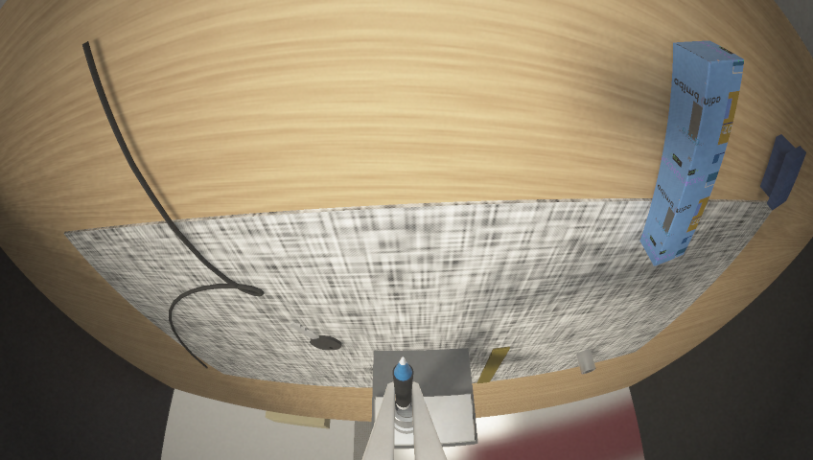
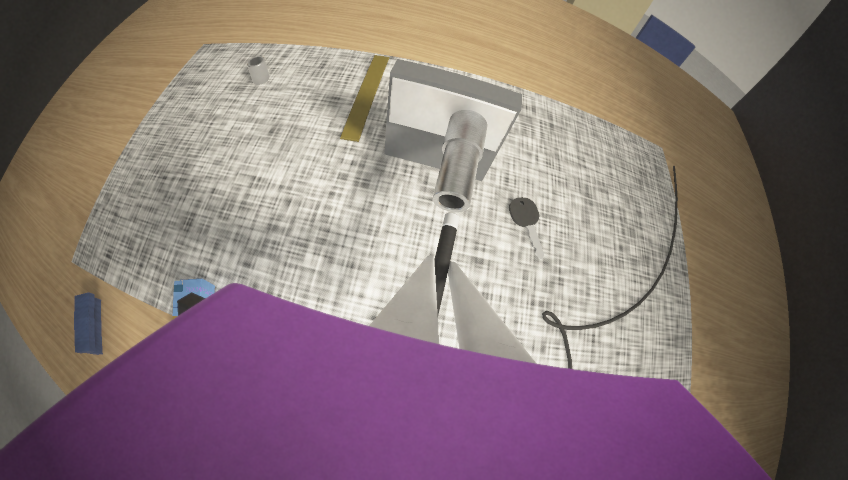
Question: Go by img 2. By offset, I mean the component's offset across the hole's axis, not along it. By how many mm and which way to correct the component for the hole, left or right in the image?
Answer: 2.3 mm left
